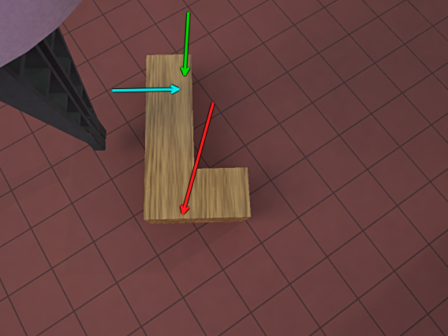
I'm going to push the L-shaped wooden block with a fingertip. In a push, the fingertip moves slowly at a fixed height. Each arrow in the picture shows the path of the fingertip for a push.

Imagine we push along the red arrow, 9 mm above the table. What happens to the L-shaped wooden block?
It slides, and turns clockwise by about 15° (seen from above).
